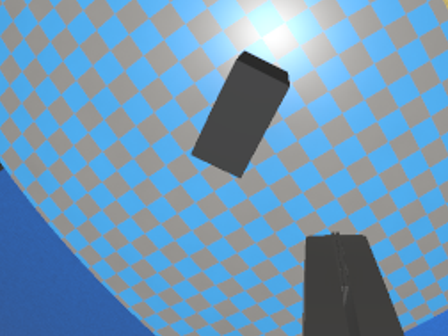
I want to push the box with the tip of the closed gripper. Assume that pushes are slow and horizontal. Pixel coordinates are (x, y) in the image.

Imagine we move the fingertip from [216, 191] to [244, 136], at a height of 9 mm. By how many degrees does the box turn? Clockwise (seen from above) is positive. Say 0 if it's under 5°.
-12
